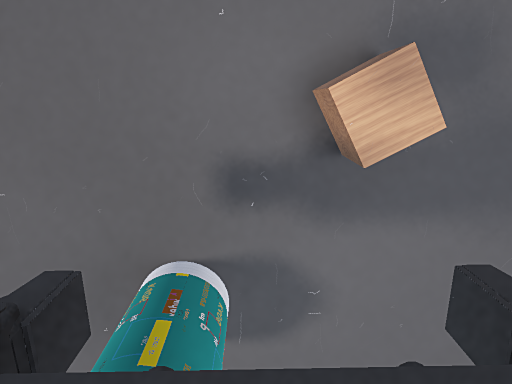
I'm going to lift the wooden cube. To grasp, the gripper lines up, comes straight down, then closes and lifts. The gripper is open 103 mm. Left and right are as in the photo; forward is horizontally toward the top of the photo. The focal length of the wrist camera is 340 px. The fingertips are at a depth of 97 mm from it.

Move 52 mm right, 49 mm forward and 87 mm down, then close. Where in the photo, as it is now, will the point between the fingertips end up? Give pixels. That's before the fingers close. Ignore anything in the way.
[365, 113]

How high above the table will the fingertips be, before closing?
26 mm

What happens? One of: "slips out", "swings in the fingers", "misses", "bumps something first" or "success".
success
